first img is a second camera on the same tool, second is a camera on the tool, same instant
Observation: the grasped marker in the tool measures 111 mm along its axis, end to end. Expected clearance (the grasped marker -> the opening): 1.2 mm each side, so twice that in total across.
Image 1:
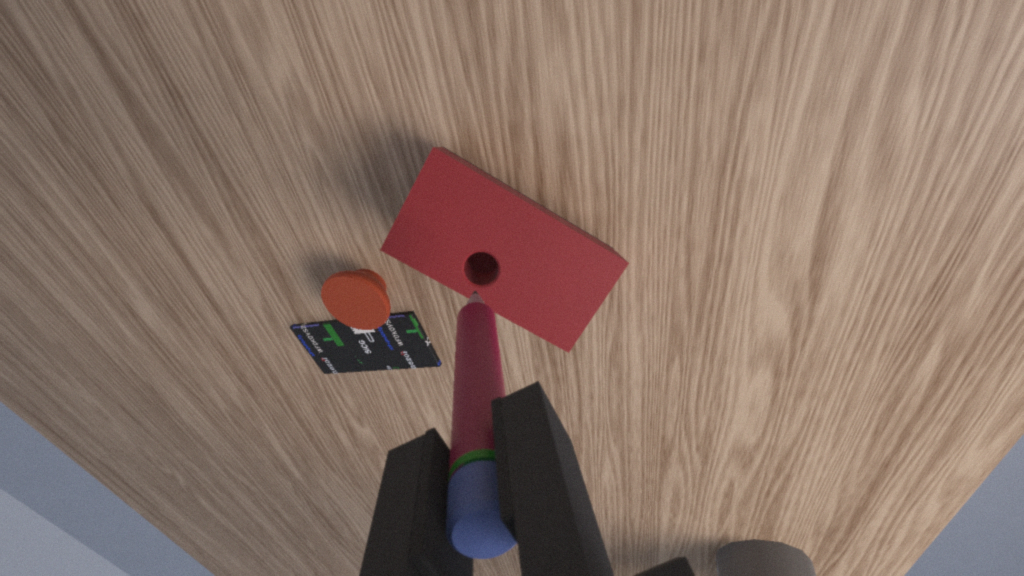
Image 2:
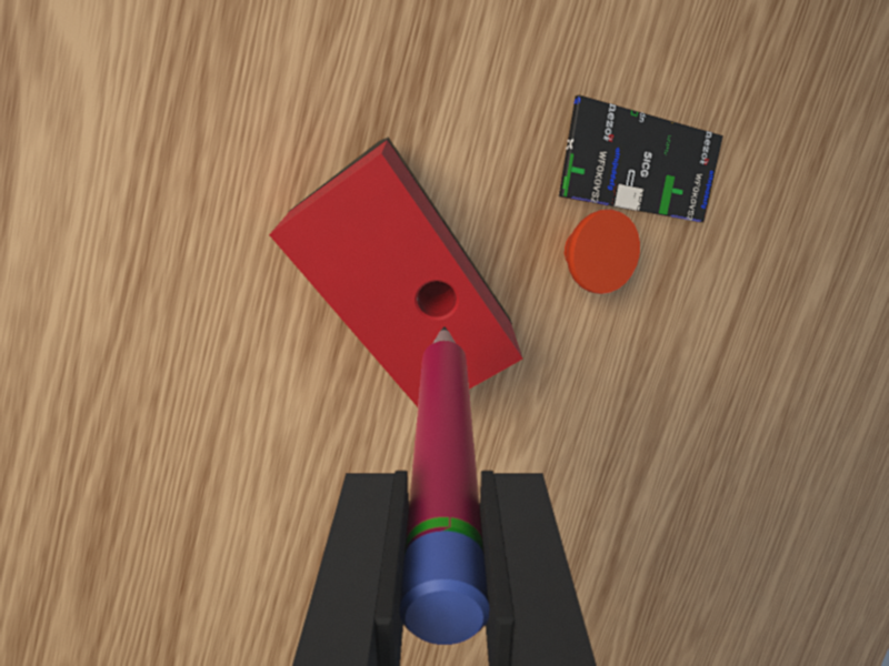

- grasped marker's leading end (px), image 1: (475, 292)
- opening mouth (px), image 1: (481, 269)
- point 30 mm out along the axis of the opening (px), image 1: (477, 288)
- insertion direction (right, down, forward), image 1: [-0.01, -0.28, 0.96]
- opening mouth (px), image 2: (436, 300)
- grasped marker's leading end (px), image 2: (444, 328)
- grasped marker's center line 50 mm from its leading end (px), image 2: (444, 402)
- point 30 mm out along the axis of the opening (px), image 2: (438, 337)
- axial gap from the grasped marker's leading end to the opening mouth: 26.6 mm
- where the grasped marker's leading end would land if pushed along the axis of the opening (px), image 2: (441, 296)
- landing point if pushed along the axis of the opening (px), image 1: (478, 274)
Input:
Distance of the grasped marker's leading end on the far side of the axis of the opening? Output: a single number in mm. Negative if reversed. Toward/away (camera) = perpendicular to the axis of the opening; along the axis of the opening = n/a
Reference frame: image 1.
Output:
2.5
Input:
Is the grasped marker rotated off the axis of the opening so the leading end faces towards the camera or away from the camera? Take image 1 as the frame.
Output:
towards
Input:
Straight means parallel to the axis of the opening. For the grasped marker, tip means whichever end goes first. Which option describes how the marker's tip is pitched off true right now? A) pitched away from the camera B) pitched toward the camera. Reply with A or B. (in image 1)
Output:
B
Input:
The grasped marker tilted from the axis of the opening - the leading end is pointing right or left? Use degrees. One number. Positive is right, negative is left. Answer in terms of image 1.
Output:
-5.1
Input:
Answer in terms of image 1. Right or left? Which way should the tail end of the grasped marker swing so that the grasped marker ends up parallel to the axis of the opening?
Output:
left
